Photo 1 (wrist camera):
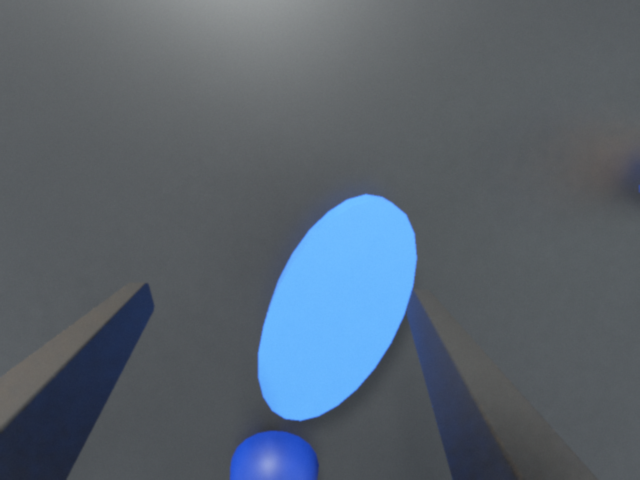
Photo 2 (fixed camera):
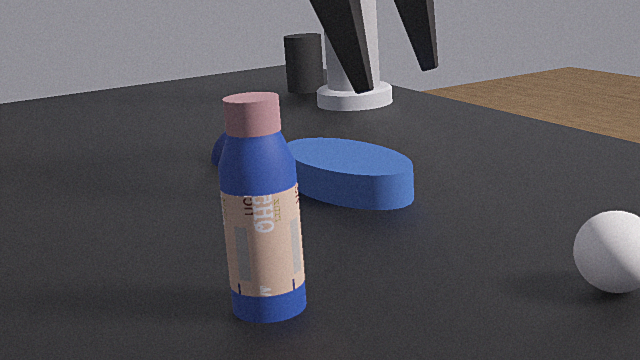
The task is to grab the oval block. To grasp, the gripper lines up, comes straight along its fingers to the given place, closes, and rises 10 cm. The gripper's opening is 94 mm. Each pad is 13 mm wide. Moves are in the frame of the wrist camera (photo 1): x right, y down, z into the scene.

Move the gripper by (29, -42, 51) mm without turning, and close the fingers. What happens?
It slips out as the fingers close.
